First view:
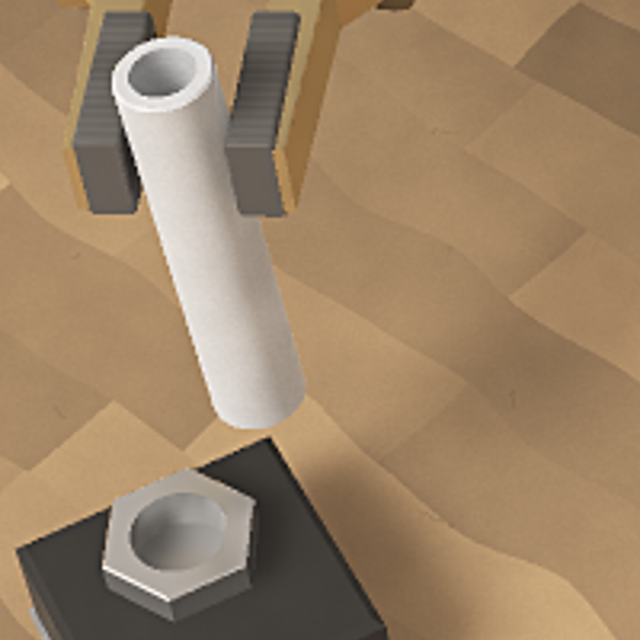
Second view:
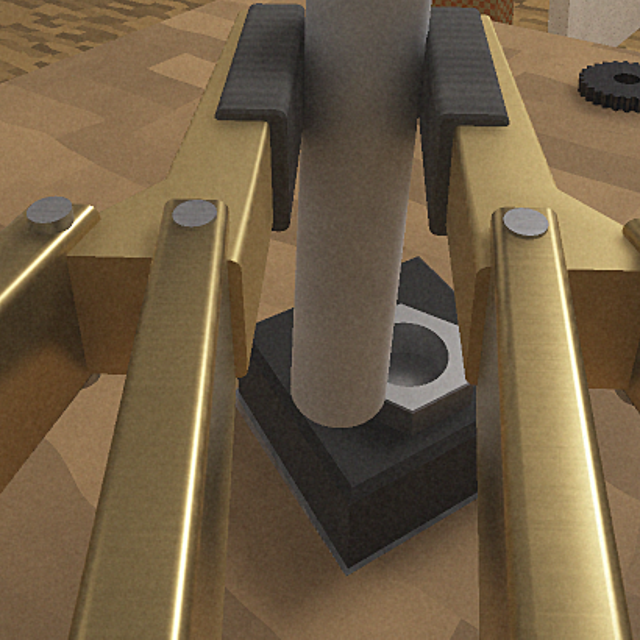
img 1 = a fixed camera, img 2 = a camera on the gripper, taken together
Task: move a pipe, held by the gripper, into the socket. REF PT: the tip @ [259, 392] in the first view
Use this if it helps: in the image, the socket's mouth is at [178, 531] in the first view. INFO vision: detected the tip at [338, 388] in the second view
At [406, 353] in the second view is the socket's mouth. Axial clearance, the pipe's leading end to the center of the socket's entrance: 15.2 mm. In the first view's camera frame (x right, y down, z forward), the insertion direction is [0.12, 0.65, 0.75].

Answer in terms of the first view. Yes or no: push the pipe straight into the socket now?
No. Swing the pipe's back end 3° to the right, pivoting on its tip. Move the pipe 22.6 mm to the left and 17.7 mm toward the viewer. Then slide it straight in.
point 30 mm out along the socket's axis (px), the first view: [153, 439]
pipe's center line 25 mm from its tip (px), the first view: [234, 311]
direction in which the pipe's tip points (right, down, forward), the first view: [0.16, 0.65, 0.74]
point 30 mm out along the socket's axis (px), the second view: [412, 253]
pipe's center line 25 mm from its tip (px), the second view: [345, 294]
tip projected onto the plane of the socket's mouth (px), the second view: [338, 439]
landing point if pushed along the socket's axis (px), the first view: [270, 439]

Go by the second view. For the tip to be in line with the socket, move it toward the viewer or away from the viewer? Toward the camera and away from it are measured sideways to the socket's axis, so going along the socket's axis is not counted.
away

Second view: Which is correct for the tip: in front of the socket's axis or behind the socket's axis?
in front
